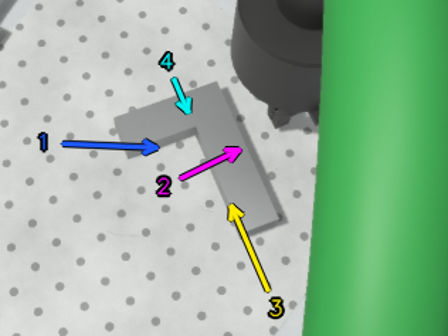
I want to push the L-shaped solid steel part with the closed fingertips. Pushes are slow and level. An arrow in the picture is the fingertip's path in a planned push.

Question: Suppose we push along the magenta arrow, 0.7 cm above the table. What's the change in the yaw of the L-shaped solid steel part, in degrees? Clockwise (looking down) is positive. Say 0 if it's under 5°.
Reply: -14
